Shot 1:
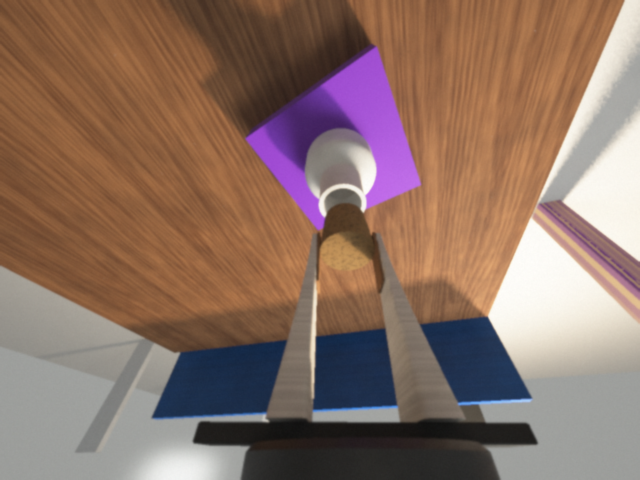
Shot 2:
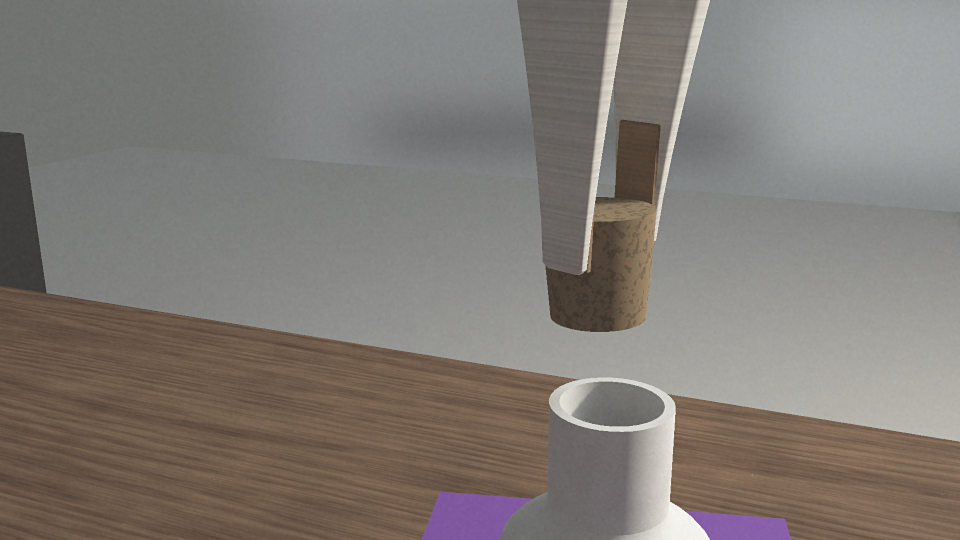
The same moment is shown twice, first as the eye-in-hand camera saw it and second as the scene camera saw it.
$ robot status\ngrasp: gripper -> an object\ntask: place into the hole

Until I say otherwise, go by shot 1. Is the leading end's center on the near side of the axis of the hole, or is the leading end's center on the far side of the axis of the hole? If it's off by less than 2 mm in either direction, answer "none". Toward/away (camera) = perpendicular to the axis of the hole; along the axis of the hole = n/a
Near side

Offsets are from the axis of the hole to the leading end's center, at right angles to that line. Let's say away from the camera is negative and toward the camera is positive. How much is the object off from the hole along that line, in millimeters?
+6 mm

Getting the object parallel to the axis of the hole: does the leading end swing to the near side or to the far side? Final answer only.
Near side

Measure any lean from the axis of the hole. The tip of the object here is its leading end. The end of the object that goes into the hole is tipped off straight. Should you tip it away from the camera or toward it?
toward

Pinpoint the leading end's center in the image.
[344, 220]

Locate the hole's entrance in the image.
[342, 205]

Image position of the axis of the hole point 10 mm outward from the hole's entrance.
[343, 212]

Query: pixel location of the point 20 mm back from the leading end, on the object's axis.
[346, 237]

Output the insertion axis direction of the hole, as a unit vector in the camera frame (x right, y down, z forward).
[0.01, -0.70, 0.71]

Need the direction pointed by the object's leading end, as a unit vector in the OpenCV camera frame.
[0.01, -0.68, 0.73]

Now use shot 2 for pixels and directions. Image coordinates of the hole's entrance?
[611, 402]

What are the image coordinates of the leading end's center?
[597, 315]

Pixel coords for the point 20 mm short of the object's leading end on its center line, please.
[598, 253]

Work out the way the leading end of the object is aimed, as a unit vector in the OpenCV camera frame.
[0.03, 0.96, 0.27]

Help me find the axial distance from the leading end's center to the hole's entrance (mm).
28

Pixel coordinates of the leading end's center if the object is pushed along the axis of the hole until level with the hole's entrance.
[594, 397]

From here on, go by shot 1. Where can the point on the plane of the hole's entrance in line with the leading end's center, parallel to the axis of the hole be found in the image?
[342, 198]
